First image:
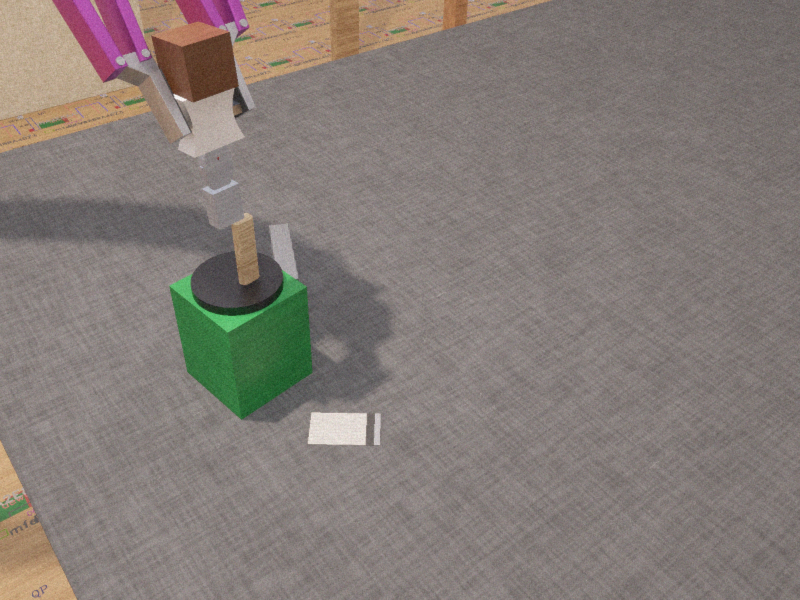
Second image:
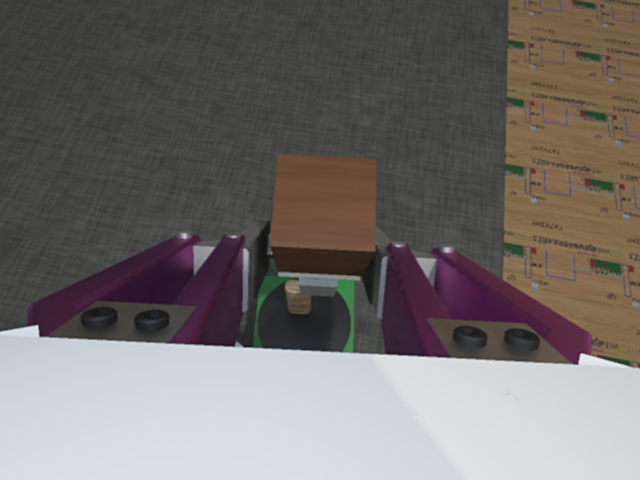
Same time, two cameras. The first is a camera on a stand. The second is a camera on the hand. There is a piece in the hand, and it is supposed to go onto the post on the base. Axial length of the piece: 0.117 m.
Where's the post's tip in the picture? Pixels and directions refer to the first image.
x=241, y=216
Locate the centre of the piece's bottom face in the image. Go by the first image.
x=227, y=221
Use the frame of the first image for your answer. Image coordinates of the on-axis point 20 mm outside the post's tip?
x=238, y=190
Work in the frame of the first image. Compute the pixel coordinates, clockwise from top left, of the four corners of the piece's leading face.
x=209, y=224, x=234, y=212, x=245, y=218, x=220, y=230
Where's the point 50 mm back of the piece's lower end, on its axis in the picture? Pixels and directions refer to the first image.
x=212, y=147
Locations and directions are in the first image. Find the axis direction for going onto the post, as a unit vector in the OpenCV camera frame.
[-0.02, 0.77, 0.64]
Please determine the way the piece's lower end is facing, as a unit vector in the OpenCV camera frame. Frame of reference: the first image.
[0.04, 0.81, 0.59]
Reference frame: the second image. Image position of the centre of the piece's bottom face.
x=317, y=285
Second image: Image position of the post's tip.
x=298, y=285
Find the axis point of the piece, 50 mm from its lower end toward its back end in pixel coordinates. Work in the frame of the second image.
x=319, y=261
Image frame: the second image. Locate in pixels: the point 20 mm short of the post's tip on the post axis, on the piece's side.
x=297, y=274
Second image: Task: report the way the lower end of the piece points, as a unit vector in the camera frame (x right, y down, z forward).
[-0.02, 0.32, 0.95]
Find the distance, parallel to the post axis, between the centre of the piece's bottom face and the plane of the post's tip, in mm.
2.0 mm
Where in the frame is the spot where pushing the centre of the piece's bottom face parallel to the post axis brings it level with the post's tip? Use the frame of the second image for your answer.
x=317, y=286
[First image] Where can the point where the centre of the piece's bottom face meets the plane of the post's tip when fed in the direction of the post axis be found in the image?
x=227, y=223
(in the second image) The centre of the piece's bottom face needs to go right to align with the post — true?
no
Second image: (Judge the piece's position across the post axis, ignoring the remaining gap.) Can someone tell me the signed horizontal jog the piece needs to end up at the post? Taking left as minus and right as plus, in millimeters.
-10.9 mm
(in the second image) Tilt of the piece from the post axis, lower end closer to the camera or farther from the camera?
farther
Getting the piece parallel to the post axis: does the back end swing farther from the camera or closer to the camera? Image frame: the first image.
closer
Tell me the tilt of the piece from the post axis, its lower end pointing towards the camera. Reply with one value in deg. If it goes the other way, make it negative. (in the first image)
4
